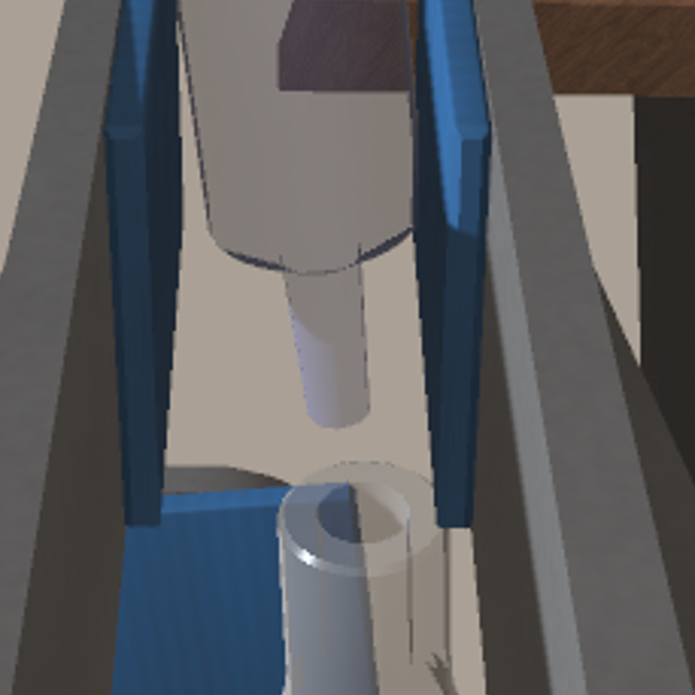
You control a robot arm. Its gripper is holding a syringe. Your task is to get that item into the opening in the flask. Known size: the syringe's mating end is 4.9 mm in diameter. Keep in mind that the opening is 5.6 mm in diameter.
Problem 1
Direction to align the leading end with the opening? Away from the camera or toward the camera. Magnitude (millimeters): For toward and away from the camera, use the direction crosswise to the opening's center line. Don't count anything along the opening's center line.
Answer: toward, 6.8 mm
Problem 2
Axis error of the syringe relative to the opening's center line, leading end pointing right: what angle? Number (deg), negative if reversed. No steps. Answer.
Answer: +3
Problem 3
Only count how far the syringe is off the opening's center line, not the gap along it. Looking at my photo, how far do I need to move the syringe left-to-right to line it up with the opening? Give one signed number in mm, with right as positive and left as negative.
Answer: +1.3 mm
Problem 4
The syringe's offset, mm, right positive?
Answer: -1.3 mm
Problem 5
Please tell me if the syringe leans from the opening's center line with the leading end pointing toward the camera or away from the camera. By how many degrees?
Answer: 0°
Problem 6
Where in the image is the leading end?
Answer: (338, 409)
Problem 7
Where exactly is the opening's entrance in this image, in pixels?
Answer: (363, 512)
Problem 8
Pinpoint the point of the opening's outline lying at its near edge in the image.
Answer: (364, 543)
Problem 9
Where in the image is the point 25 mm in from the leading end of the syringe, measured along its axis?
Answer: (298, 61)
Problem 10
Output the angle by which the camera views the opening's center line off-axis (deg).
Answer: 49°
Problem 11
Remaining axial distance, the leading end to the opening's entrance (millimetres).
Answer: 2.5 mm
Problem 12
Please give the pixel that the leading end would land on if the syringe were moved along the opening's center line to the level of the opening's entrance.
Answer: (339, 440)
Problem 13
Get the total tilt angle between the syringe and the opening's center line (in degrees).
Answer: 3°
